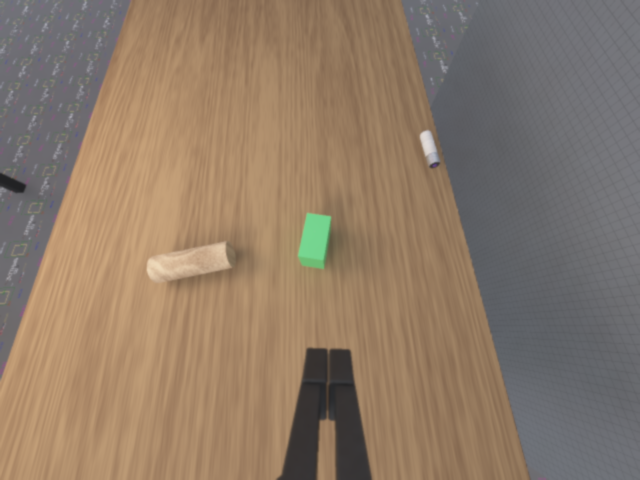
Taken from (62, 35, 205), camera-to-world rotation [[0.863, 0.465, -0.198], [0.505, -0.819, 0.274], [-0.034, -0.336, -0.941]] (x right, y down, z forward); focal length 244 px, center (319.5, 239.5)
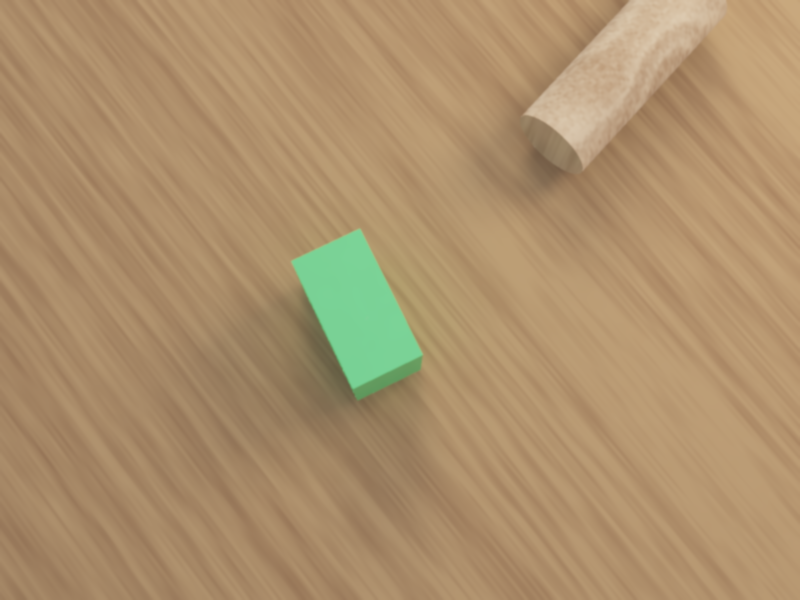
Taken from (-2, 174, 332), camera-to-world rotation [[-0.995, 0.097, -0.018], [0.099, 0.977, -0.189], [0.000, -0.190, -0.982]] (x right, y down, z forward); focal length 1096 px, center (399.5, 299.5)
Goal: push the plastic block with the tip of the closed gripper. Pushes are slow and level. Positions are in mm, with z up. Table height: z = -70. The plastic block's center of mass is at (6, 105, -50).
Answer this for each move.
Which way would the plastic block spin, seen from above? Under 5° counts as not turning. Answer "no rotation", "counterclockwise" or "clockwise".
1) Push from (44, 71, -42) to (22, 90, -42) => no rotation
